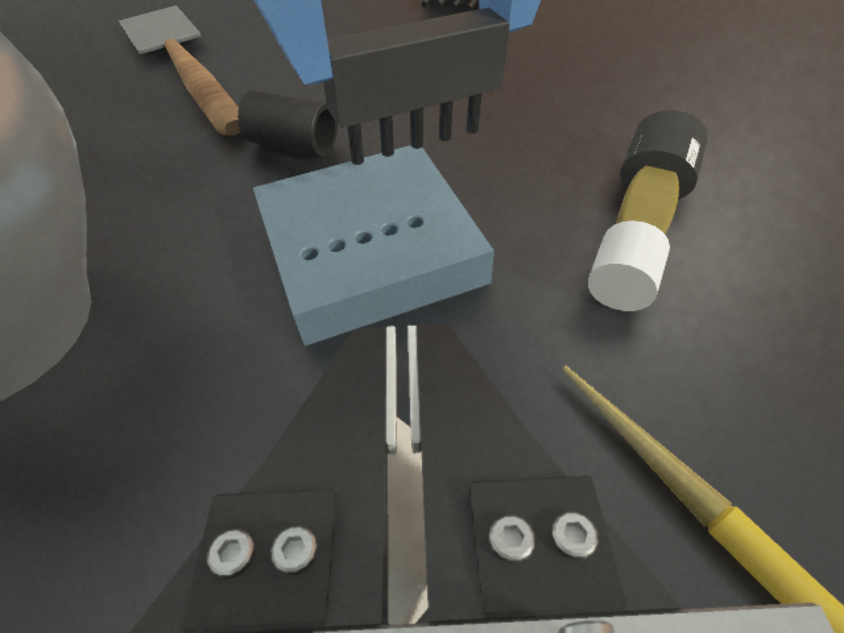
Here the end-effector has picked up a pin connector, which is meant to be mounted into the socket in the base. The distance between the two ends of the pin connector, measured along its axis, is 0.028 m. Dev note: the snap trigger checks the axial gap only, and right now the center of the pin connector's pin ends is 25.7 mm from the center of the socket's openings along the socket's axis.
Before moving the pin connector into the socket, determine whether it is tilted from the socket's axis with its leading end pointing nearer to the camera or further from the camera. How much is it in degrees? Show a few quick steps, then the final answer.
If it were straight, the pin connector would be seen about 56° from end-on
It's seen about 57° from end-on
Its tail end leans 57 - 56 = 1° further from the camera, so its leading end points nearer to the camera
Answer: Nearer, 1°
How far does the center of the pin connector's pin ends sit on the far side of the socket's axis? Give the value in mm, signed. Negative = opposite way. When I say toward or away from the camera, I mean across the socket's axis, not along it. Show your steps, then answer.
Leading end at (416, 145), socket at (363, 236)
Gap along the axis ≈ 25.7 mm
Pushed straight in, it lands at (420, 222)
Its miss has a component of 8.6 px further from the camera
Scale that way ≈ 2.36 px/mm
Offset = 8.6 / 2.36 = 3.6 mm
Answer: 3.6
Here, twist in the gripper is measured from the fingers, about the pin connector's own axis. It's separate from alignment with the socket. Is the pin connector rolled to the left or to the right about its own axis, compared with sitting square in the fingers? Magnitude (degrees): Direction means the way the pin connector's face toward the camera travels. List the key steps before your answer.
Across its leading end, its midline runs from (352, 162) to (477, 129)
Square in the fingers, that would run from (352, 162) to (477, 129)
So it's rolled about 0°
Answer: 0°
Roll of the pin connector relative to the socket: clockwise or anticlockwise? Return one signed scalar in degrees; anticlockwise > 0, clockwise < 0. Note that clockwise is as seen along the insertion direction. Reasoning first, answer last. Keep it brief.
Across its leading end, its midline runs from (352, 162) to (477, 129)
Matched to the socket, that would run from (350, 160) to (479, 131)
So it's rolled about 3° anticlockwise
Answer: 3
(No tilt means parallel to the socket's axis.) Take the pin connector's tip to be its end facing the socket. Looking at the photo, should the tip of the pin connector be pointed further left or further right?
It should be pointed further right.
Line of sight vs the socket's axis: 47°
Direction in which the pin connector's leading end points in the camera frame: [0.00, 0.63, 0.78]
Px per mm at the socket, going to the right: 3.5
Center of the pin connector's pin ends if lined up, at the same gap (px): (349, 160)
